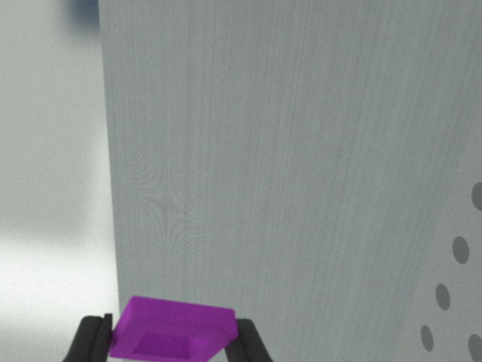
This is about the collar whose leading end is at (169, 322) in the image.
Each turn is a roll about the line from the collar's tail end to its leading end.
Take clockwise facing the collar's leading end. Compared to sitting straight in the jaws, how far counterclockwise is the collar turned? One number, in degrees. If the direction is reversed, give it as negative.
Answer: 15
